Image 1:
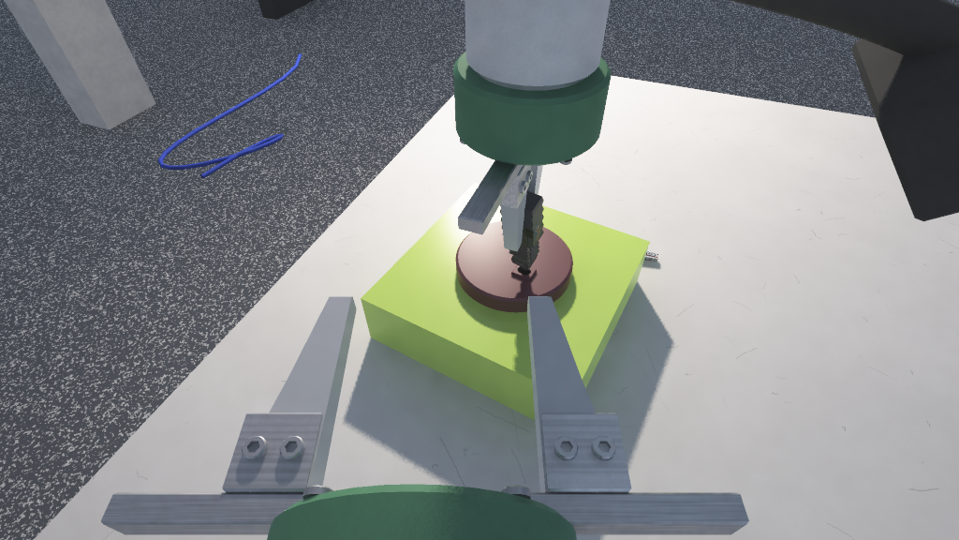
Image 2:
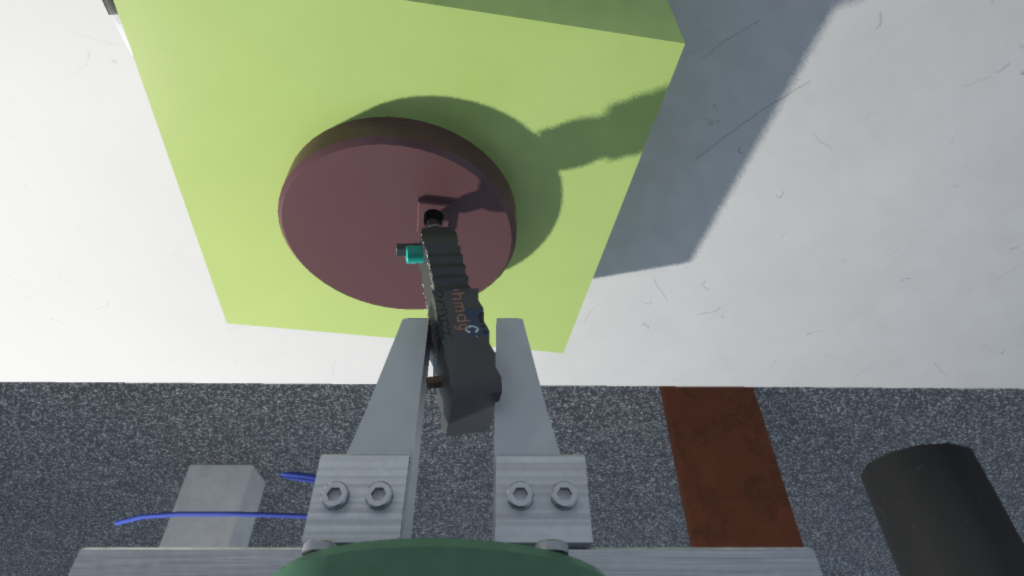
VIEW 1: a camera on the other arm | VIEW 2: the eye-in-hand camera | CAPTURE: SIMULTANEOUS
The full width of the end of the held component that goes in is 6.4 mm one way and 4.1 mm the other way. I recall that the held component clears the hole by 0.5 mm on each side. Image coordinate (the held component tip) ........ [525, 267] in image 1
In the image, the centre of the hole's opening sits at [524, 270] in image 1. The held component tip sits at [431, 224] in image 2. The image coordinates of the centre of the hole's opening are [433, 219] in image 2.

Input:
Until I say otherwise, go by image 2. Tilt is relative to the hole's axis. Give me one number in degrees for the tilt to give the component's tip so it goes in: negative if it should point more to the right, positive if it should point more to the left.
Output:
-13°

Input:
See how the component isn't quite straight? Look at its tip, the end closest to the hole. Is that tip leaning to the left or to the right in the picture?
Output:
Left

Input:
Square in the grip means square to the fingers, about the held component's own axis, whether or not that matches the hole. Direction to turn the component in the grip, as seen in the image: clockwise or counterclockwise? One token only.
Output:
counterclockwise

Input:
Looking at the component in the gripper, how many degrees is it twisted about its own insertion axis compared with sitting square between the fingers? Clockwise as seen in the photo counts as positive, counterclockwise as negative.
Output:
11°

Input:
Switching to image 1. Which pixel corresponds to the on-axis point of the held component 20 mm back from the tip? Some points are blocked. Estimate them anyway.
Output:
[523, 246]

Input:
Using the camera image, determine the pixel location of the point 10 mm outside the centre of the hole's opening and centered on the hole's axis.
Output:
[525, 257]

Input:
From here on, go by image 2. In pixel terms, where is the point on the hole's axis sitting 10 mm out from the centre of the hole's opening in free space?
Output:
[430, 245]

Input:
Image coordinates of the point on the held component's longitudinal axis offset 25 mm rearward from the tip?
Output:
[446, 293]

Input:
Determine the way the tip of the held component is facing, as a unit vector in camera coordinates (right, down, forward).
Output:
[-0.23, -0.75, 0.62]

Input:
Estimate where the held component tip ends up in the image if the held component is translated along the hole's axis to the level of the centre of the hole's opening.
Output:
[432, 218]

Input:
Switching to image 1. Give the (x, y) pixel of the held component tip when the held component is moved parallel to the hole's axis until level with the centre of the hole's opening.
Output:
[524, 270]
